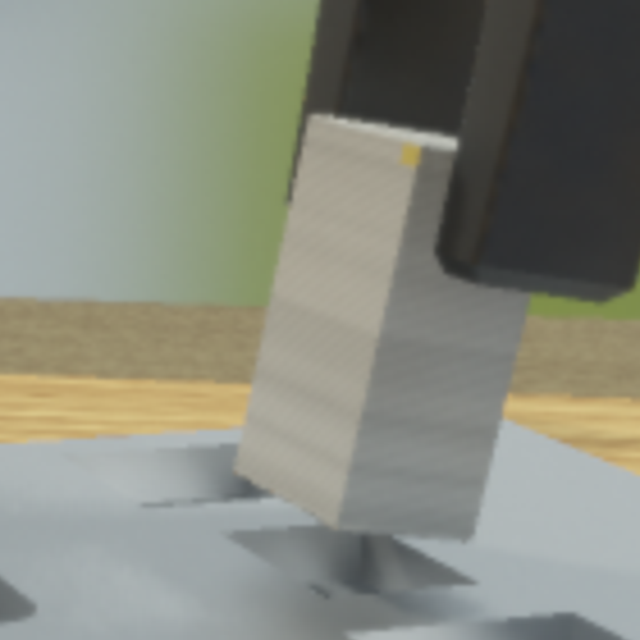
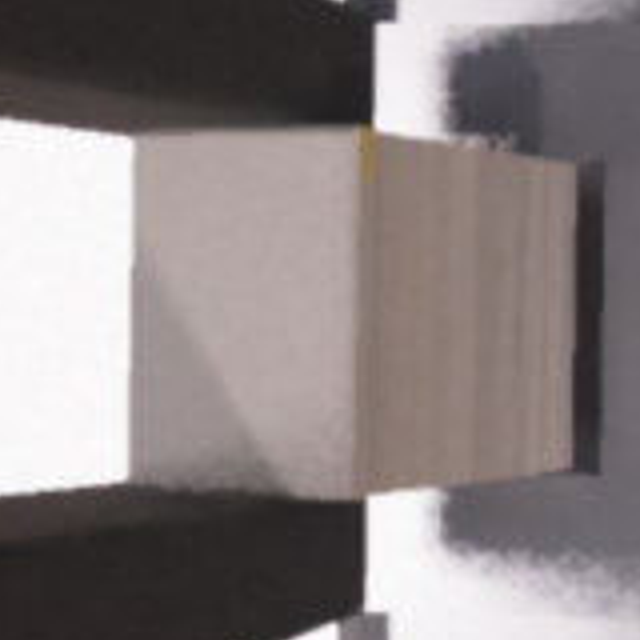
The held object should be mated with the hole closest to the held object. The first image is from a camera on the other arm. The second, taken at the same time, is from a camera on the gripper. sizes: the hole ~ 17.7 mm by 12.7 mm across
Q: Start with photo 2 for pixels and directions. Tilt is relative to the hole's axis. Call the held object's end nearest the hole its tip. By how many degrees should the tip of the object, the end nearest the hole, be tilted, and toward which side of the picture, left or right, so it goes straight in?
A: 10° to the left
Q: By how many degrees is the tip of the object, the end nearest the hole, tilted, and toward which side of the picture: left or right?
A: 10° to the right
